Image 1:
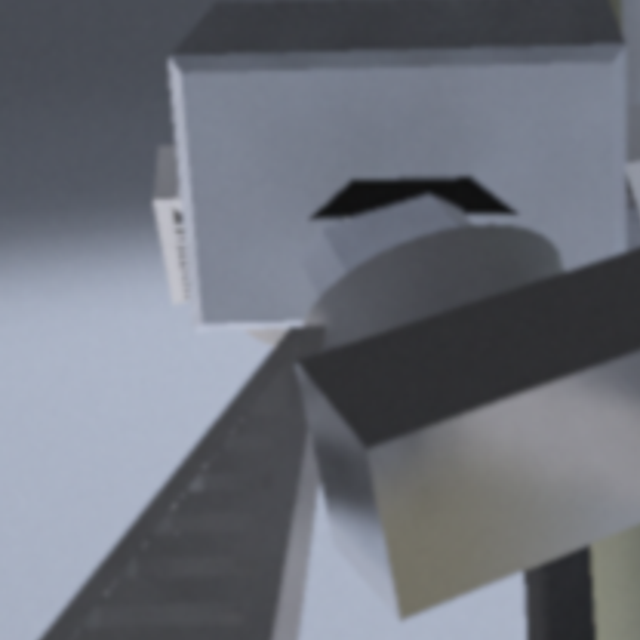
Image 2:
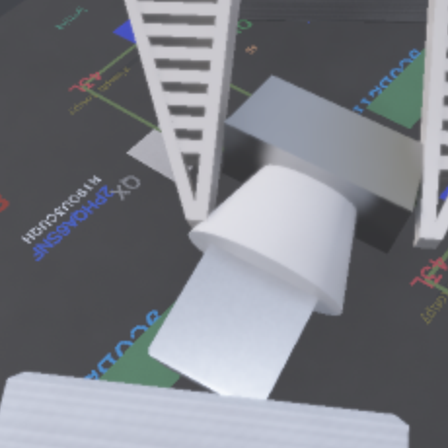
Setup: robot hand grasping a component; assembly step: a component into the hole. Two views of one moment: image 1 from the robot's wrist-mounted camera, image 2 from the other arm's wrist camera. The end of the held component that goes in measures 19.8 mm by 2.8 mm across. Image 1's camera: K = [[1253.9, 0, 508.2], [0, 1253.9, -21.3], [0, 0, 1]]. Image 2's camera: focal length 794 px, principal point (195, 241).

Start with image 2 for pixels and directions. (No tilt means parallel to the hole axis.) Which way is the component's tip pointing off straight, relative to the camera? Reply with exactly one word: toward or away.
away
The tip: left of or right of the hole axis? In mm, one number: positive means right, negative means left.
-4
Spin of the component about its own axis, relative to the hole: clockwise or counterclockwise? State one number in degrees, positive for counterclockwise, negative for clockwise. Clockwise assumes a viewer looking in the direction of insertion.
7
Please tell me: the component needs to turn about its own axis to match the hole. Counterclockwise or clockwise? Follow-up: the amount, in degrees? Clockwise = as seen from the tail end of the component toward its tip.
7° clockwise
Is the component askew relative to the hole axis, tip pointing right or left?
left
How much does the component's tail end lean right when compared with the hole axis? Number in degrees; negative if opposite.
21
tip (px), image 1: (378, 221)
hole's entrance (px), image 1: (412, 197)
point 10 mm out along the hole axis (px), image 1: (407, 232)
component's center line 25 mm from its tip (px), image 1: (448, 321)
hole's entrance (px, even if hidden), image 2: (220, 421)
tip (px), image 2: (201, 385)
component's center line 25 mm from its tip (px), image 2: (274, 254)
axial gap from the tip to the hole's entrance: 5 mm
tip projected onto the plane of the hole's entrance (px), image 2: (196, 417)
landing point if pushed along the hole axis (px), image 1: (382, 204)
